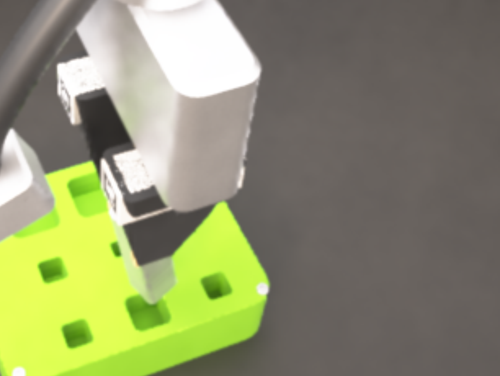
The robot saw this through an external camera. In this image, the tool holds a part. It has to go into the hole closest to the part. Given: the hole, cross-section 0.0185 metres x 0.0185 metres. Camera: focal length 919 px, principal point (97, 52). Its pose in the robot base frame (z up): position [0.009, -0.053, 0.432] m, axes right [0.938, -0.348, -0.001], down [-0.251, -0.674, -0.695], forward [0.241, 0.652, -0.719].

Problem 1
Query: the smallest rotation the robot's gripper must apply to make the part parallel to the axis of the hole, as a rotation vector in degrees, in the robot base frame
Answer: [-2, 10, 0]
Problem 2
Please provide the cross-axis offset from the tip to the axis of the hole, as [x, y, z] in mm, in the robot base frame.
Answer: [-3.5, -4.0, 0.0]
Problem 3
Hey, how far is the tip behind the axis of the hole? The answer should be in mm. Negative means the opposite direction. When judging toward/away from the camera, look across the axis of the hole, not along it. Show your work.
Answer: Tip at (153, 281), hole at (148, 309)
Gap along the axis ≈ 16.8 mm
Pushed straight in, it lands at (151, 299)
Its miss has a component of 9.9 px away from the viewer
Scale that way ≈ 1.91 px/mm
Offset = 9.9 / 1.91 = 5.2 mm
So: 5.2
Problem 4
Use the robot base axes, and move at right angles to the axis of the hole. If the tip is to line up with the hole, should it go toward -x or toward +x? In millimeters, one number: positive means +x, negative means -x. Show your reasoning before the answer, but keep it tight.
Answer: Move to the right ≈ -1.3 mm, along [0.89, -0.45, 0.00]
Move away from the viewer ≈ -5.2 mm, along [0.45, 0.89, 0.00]
x: -1.3 × 0.89 + -5.2 × 0.45 = -3.5 mm
So: -3.5
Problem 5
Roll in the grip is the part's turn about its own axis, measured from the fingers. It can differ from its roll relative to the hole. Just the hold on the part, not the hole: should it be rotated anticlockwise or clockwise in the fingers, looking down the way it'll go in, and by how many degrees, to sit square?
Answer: Clockwise, 19°
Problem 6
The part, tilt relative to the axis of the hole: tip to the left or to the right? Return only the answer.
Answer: Right
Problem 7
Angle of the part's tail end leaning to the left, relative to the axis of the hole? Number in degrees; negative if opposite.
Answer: 8
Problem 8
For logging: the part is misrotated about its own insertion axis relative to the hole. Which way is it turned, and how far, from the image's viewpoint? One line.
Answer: counterclockwise 19 degrees
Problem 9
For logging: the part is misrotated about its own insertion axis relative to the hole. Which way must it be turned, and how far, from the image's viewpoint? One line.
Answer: clockwise 19 degrees
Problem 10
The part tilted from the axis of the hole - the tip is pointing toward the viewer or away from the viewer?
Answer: Away
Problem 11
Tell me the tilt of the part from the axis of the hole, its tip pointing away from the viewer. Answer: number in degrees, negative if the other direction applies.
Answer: 6
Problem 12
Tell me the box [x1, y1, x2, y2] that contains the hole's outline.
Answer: [122, 286, 173, 332]
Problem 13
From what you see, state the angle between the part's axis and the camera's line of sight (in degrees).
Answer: 25
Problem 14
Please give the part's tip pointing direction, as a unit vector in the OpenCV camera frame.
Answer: [0.15, 0.62, 0.77]
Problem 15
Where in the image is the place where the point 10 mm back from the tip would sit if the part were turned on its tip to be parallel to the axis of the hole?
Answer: (154, 270)
